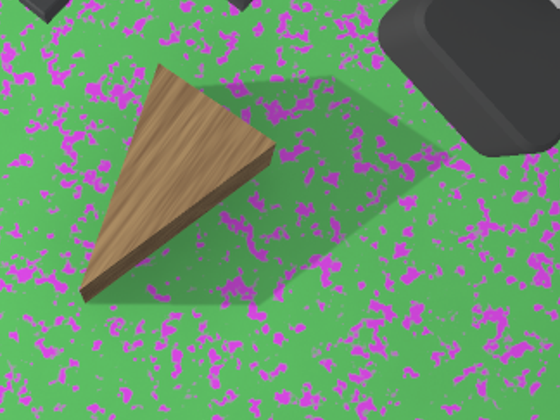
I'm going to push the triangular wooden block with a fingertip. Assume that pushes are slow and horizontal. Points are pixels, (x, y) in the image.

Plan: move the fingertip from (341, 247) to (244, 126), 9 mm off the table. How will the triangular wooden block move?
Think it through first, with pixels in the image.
In the image, it goes mostly up.
The center of mass is at (172, 174).
The push's line passes right of the center of mass.
Pushing up, right of the center of mass, turns it counterclockwise.
Answer: It slides, and turns counterclockwise by about 40° (seen from above).
